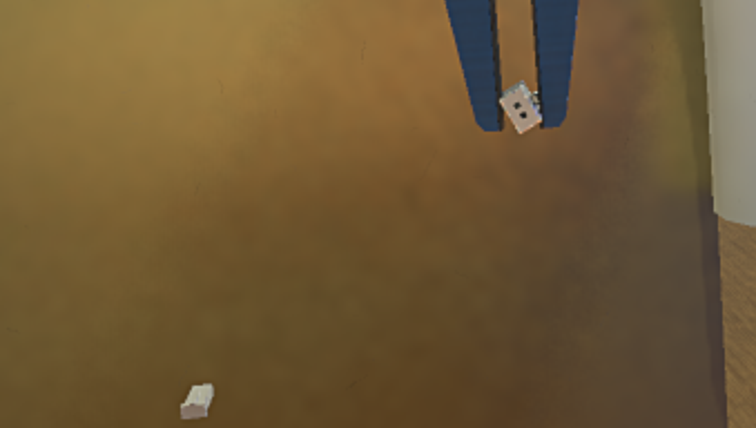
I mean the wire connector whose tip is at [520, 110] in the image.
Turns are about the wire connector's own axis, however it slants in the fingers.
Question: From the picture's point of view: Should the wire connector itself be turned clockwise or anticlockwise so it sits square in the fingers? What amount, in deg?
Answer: 28 degrees clockwise

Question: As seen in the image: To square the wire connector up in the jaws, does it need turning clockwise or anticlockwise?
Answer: clockwise
